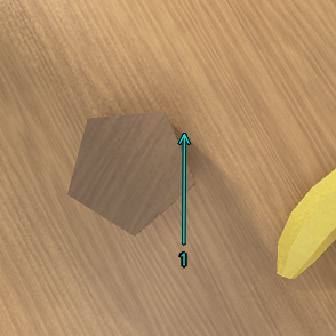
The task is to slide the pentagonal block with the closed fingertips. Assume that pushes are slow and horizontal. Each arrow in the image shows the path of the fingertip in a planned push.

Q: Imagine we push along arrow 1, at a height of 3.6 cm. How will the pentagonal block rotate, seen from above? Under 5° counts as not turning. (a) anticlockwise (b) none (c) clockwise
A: a
